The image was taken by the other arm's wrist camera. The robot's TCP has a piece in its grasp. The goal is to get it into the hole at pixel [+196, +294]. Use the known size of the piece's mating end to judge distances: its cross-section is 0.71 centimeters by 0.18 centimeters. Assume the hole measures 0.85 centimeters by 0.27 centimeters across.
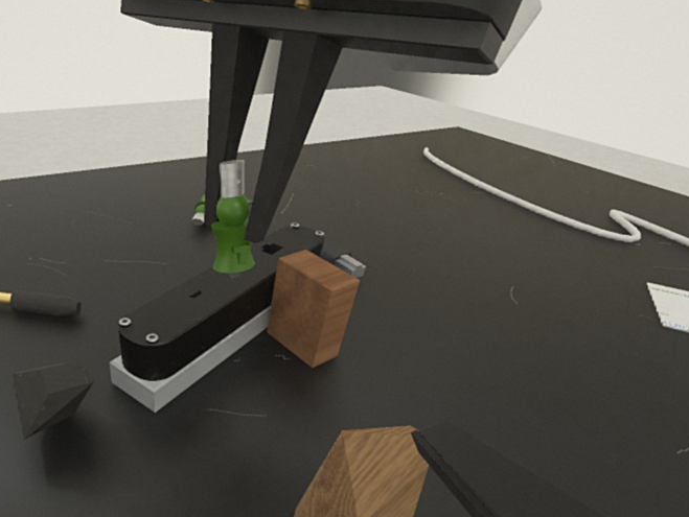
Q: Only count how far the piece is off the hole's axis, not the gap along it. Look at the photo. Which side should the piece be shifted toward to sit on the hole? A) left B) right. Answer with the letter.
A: A
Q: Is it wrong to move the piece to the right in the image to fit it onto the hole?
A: Yes
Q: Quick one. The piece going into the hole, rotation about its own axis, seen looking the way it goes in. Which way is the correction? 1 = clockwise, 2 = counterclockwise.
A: 2
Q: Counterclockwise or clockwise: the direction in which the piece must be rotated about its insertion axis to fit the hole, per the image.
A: counterclockwise
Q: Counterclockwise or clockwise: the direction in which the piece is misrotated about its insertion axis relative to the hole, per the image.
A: clockwise
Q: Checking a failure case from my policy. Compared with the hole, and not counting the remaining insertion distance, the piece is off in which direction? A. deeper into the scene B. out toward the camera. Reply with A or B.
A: B
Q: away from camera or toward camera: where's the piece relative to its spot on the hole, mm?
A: toward camera, 12.7 mm
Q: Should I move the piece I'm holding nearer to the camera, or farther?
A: I should move it farther.
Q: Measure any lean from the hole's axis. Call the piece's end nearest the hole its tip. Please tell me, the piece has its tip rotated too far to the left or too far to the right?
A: Too far to the right.
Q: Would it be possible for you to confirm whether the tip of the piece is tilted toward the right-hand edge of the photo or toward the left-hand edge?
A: It is tilted toward the right-hand edge.
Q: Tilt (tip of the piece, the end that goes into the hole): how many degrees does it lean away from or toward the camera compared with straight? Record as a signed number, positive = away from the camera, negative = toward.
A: -5.6°
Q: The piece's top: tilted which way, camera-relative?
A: Away from the camera.
